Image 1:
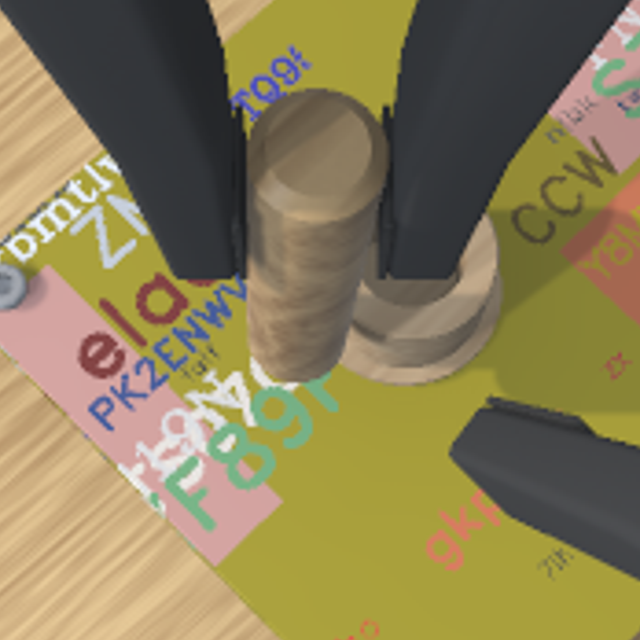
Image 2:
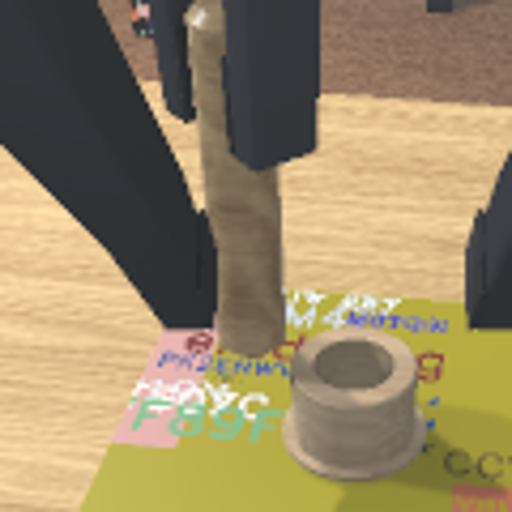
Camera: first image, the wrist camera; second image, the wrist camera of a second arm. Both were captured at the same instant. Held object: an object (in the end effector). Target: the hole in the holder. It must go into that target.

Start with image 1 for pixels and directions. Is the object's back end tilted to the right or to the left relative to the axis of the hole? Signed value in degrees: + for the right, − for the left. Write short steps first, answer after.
Leading end at (296, 338)
50 mm back along its center line: (313, 189)
If it were straight, that would be at (290, 181)
The difference has a component of 23.4 px to the right
At about 11.54 px/mm, that's 23.4 / 11.54 = 2.0 mm
Its back end leans asin(2.0 / 50) = 2° that way, so its leading end points to the left
So: 2

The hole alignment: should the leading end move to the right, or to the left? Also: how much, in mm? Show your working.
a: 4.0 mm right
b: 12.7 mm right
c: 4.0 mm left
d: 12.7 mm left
Leading end at (296, 338), hole at (410, 252)
Gap along the axis ≈ 1.8 mm
Pushed straight in, it lands at (296, 342)
Its miss has a component of 105.1 px to the left
Scale that way ≈ 8.26 px/mm
Offset = 105.1 / 8.26 = 12.7 mm
So: b

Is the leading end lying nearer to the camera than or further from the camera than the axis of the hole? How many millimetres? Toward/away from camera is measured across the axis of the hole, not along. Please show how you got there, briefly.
Image 1: leading end at (296, 338), hole at (410, 252)
Image 2: leading end at (253, 341), hole at (354, 364)
Let g be the gap along the axis, d the offset away from image 1's camera, and s the offset to the right in image 1
s ≈ -12.7 mm
In image 1 it looks -12.5 mm out along the axis: 0.33 g + 0.94 d + 0.1 s = -12.5
In image 2 it looks 4.0 mm out along the axis: 0.78 g + 0.33 d - 0.53 s = 4.0
Solving: g = 1.8 mm, d = -12.6 mm
So: nearer, 12.6 mm

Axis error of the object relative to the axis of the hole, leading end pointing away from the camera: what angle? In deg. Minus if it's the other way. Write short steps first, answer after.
If it were straight, the object would be seen about 16° from end-on
It's seen about 15° from end-on
Its back end leans 16 - 15 = 1° nearer to the camera, so its leading end points further from the camera
So: 1

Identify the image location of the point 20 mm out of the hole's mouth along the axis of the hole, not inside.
(422, 192)

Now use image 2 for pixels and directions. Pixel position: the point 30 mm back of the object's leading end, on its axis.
(242, 192)

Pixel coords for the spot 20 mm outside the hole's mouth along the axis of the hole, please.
(353, 266)

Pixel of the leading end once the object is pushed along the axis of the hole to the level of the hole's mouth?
(253, 349)

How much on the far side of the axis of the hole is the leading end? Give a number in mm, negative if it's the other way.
5.2
